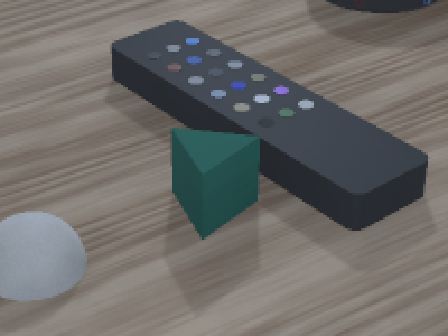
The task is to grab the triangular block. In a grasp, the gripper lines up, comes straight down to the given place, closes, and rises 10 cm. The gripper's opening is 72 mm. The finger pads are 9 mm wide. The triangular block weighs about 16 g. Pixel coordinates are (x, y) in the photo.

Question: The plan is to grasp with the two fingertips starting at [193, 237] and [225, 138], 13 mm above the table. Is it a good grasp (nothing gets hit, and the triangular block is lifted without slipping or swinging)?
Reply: Yes
